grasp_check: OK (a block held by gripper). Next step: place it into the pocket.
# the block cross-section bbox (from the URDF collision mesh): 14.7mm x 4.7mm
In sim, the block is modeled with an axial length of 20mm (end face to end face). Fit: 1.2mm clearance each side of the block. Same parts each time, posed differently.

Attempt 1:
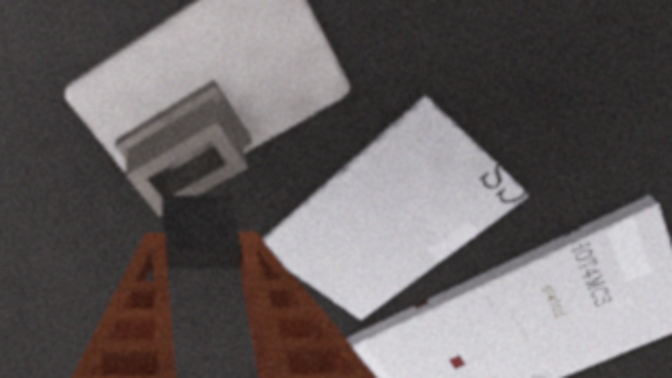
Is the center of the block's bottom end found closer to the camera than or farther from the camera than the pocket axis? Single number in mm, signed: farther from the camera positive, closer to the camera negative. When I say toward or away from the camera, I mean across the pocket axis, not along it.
2.5
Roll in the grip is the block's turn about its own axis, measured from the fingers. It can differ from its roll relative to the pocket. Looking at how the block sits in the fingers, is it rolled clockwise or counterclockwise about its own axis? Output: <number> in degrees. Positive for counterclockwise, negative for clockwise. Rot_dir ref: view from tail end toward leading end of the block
0

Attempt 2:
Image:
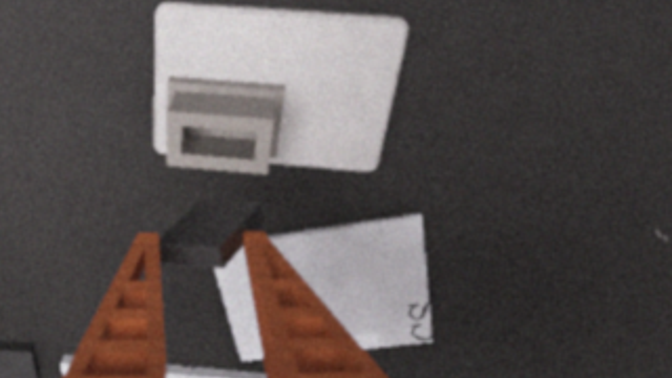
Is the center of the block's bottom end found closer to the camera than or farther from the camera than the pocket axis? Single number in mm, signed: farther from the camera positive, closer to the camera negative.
6.5
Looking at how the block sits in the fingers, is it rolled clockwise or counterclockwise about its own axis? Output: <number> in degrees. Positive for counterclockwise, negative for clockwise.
15

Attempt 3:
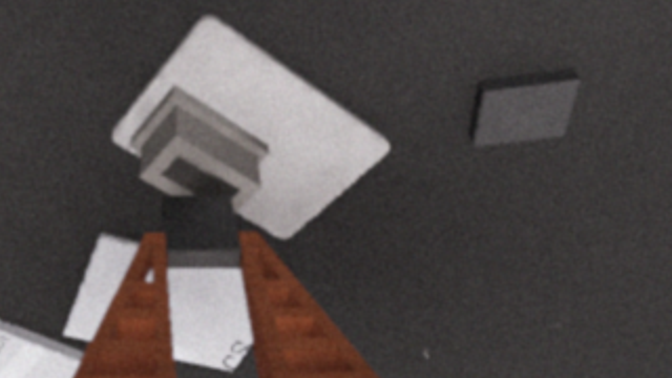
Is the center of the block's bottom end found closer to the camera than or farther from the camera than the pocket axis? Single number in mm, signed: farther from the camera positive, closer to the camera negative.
1.2
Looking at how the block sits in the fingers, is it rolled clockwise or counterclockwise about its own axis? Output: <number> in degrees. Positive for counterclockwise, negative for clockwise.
0

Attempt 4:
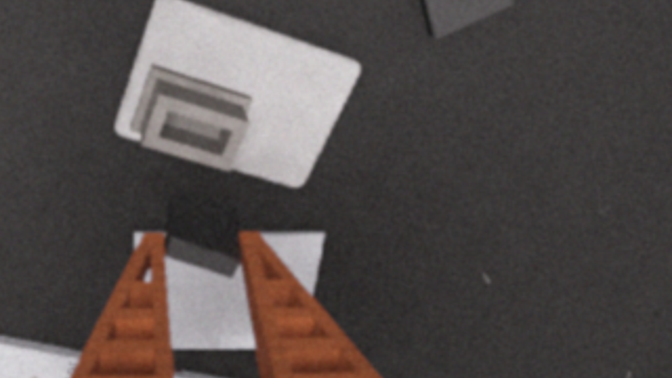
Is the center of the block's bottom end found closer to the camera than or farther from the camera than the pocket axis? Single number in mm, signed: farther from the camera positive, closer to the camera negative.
3.9
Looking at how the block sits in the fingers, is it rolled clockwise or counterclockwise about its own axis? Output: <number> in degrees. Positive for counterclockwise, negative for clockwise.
-19

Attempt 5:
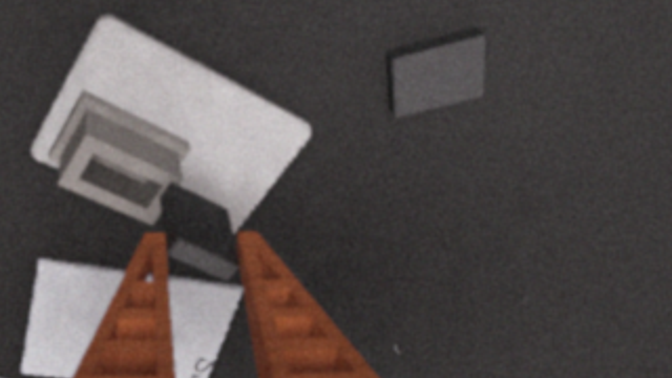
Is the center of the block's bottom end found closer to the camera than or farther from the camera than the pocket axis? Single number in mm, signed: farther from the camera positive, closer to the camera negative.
4.6
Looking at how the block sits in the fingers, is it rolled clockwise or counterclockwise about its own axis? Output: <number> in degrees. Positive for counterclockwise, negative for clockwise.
-30

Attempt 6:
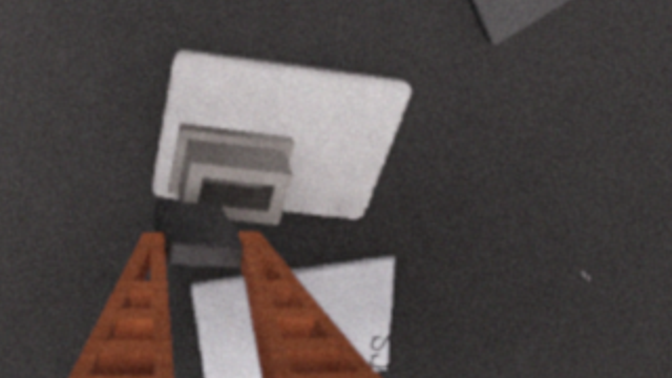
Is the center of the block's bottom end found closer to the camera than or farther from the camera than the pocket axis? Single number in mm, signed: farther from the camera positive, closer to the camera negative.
-4.0
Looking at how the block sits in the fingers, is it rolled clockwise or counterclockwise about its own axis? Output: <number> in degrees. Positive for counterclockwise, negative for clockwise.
-8

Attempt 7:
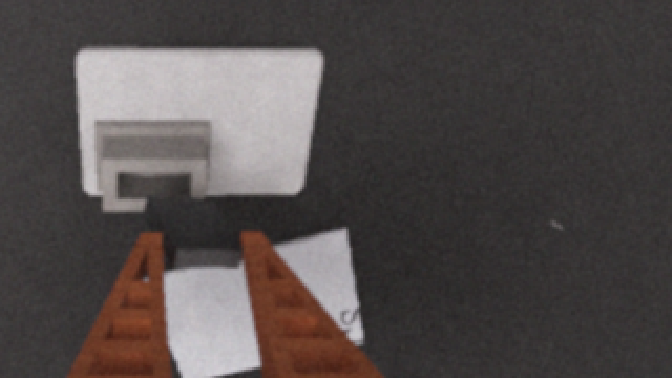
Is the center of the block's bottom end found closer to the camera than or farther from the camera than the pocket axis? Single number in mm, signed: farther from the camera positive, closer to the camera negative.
-1.1
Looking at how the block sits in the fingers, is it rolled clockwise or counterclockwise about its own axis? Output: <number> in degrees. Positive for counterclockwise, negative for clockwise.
-13
